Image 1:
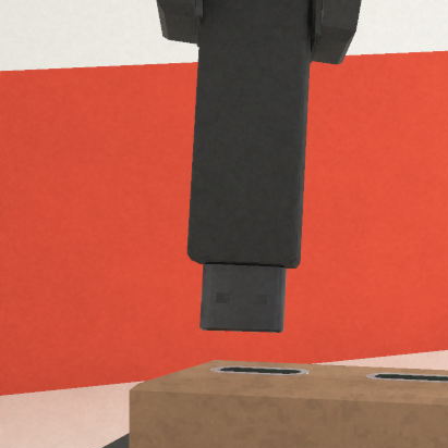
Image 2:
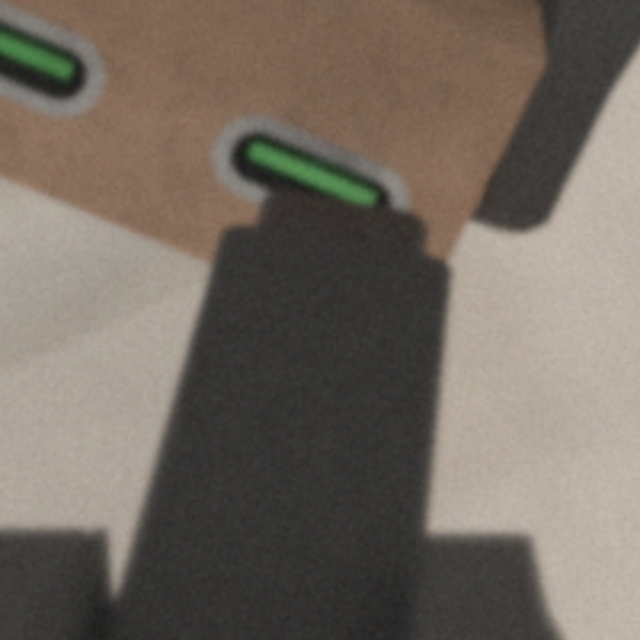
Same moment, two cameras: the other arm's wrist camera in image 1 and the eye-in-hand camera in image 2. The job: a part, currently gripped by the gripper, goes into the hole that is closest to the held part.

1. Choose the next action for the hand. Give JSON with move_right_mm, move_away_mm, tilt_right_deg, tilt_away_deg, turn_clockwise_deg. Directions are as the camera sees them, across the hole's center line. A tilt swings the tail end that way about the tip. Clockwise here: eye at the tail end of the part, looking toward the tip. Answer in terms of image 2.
{"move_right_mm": -1.9, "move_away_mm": -0.3, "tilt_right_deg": 1, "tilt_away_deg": -7, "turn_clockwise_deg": 15}
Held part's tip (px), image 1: (241, 331)
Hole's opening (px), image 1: (260, 370)
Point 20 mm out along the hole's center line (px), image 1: (262, 177)
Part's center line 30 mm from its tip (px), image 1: (256, 48)
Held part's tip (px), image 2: (344, 220)
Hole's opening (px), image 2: (311, 180)
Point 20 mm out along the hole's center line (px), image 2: (281, 341)
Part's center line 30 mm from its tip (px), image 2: (271, 598)
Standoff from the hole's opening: 4 mm
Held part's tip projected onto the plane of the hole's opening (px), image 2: (348, 191)
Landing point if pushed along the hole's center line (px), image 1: (241, 370)
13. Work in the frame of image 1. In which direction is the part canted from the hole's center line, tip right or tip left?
Left
